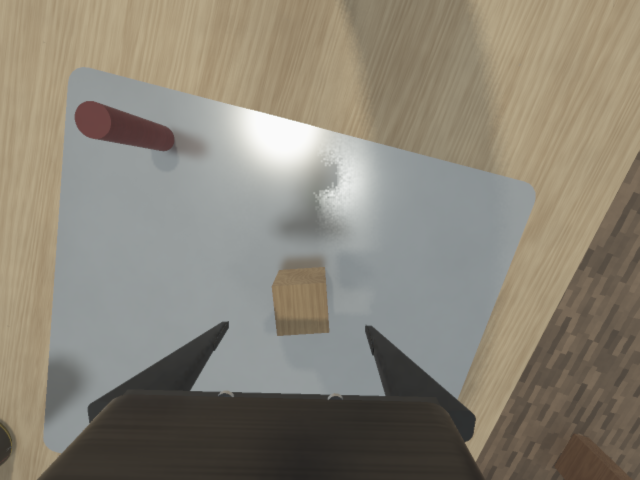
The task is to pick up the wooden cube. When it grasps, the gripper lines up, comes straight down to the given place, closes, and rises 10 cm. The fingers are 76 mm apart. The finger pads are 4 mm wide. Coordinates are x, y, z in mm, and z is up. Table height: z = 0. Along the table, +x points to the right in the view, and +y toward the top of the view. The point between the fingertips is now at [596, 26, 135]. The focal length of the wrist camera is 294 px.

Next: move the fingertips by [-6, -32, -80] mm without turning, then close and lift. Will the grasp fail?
Yes.

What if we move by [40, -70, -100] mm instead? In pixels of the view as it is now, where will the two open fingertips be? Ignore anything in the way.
[308, 341] and [389, 343]

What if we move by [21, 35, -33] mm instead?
[274, 249] and [391, 252]

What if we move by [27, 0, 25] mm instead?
[270, 349] and [430, 353]

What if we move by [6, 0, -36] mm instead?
[253, 298] and [365, 301]

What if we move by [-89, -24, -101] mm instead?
[166, 295] and [249, 297]

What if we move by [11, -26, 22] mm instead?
[241, 392] and [392, 395]

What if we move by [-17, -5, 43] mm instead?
[157, 386] and [339, 390]

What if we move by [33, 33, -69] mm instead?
[296, 241] and [395, 244]
